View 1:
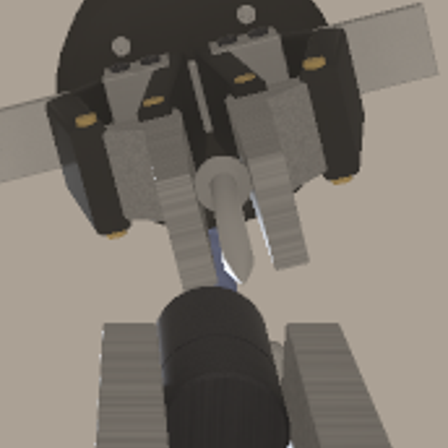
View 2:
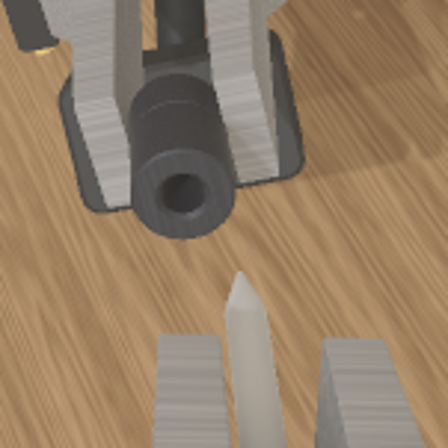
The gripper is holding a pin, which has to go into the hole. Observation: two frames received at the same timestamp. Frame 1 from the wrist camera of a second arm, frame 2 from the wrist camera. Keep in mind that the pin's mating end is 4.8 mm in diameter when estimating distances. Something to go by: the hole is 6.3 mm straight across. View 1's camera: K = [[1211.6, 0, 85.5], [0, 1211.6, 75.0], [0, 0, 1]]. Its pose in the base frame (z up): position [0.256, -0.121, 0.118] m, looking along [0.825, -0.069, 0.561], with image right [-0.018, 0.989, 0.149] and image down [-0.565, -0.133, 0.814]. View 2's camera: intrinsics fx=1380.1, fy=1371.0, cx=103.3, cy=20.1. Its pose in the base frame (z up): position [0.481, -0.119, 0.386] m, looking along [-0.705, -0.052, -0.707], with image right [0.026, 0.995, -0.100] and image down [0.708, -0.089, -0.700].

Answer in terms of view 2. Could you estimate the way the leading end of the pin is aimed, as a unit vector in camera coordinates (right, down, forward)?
[0.00, -0.47, 0.88]

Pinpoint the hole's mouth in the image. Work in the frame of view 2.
(183, 196)

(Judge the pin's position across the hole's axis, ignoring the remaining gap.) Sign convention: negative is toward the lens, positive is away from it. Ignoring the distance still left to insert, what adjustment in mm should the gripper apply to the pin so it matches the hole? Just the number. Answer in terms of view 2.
4.1

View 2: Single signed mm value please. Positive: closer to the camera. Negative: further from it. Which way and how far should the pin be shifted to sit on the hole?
-4.1

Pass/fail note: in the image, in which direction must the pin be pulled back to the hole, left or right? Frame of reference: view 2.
Left

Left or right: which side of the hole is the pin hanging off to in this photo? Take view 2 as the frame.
right

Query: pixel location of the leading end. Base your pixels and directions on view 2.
(240, 273)

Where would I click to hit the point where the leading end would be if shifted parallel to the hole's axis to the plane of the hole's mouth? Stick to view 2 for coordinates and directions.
(225, 166)

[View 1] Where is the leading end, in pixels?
(243, 283)

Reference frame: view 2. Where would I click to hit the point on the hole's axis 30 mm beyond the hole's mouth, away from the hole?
(193, 329)

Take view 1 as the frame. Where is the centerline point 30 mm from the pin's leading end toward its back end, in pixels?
(226, 203)

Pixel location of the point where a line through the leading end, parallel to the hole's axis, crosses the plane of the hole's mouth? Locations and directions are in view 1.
(260, 361)

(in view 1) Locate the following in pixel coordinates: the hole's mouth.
(210, 337)

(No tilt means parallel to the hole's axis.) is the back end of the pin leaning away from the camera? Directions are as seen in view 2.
yes

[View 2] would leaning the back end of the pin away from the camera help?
no

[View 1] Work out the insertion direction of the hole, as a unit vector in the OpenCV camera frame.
[-0.04, 0.23, -0.97]

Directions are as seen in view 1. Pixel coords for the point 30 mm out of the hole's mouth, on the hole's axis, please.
(197, 250)
